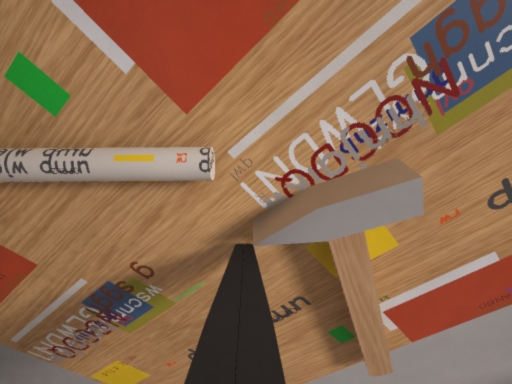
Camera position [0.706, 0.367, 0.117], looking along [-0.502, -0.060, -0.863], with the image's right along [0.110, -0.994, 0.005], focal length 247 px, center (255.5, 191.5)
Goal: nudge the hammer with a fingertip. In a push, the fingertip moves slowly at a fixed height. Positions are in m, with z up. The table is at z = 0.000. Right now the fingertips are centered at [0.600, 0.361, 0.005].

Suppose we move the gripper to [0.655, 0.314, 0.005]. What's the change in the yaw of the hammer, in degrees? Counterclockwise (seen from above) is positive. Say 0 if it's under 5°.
-44
